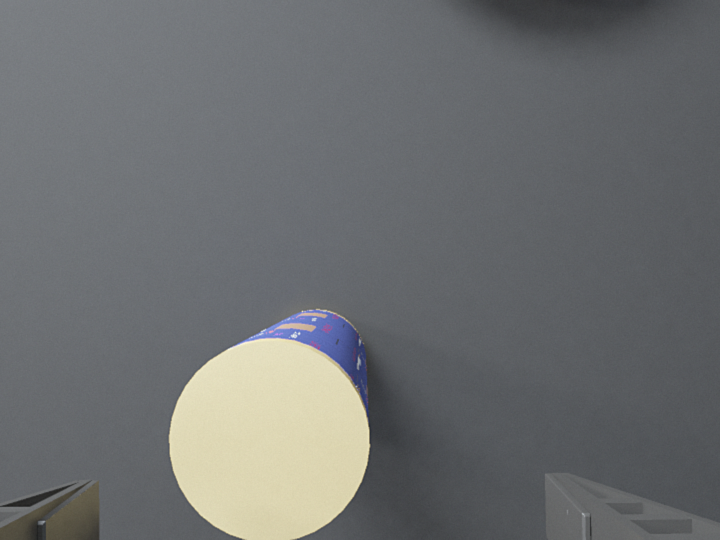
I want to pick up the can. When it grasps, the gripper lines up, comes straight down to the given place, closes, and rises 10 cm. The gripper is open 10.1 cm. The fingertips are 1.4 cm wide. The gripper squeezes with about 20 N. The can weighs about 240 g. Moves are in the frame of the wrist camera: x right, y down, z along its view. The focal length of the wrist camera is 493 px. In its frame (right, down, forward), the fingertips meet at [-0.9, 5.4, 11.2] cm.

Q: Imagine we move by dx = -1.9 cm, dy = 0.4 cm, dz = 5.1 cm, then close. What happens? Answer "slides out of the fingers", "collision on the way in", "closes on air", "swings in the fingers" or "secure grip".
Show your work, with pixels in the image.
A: Open fingertips: [124, 448] and [429, 443]
Their height above the table: 10.1 cm
Way in: clear.
The fingers overlap it by 3.3 cm from their tips.
Width at the pads: 5.1 cm
Once gripped, the pads press on it about 10° from head-on.
Weight: about 240 g
Center of mass: [300, 386], 1.2 cm horizontally from the middle of where it's gripped
The pads can hold that.
Answer: secure grip

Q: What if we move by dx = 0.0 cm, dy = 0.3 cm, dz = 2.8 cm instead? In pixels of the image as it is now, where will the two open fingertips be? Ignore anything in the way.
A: [152, 474] and [507, 468]
